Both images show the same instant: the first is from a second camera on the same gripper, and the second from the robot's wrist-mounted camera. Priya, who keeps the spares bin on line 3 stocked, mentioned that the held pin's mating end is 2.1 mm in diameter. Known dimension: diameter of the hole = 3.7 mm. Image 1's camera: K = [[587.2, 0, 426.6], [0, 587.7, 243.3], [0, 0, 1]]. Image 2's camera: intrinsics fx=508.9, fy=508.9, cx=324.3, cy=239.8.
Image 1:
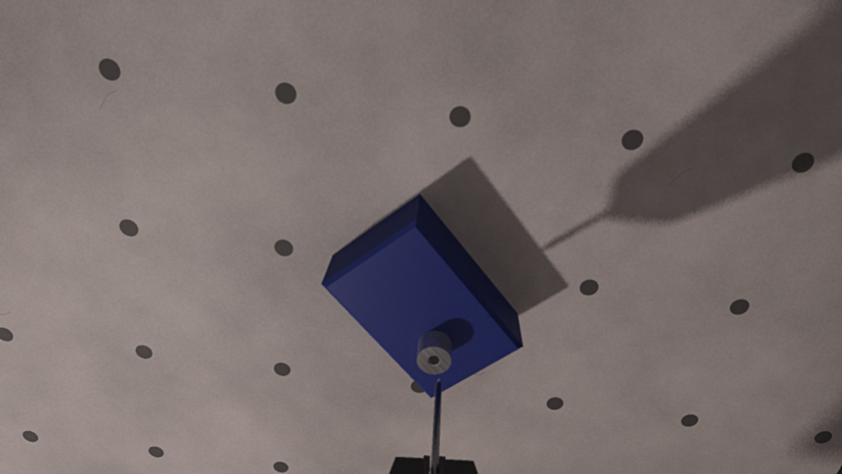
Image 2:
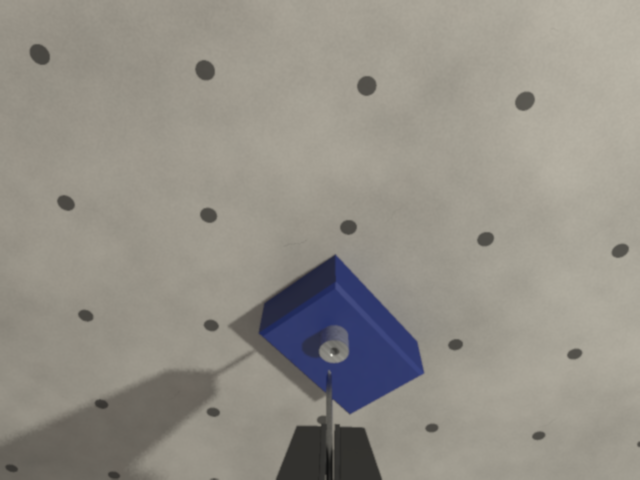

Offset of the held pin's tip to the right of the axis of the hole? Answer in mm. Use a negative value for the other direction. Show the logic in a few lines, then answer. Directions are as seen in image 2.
Tip at (329, 370), hole at (334, 351)
Gap along the axis ≈ 9.1 mm
Pushed straight in, it lands at (329, 352)
Its miss has a component of 4.8 px to the left
Scale that way ≈ 2.72 px/mm
Offset = 4.8 / 2.72 = 1.8 mm
So: -1.8

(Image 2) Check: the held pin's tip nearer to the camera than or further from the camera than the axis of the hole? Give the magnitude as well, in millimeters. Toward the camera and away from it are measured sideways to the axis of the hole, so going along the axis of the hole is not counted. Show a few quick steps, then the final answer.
Image 2: tip at (329, 370), hole at (334, 351)
Image 1: tip at (438, 378), hole at (434, 360)
Let g be the gap along the axis, d the offset away from image 2's camera, and s the offset to the right in image 2
s ≈ -1.8 mm
In image 2 it looks 6.4 mm out along the axis: 0.67 g + 0.74 d + 0.01 s = 6.4
In image 1 it looks 5.2 mm out along the axis: 0.62 g - 0.78 d + 0.01 s = 5.2
Solving: g = 9.0 mm, d = 0.5 mm
So: Further, 0.5 mm
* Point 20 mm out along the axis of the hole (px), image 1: (431, 405)
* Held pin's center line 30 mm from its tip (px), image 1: (435, 457)
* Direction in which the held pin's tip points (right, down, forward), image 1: [0.05, -0.47, 0.88]
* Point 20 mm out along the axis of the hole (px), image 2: (334, 392)
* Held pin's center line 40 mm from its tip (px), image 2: (329, 469)
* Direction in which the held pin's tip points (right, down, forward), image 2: [0.01, -0.48, 0.88]
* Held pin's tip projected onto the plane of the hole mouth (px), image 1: (439, 359)
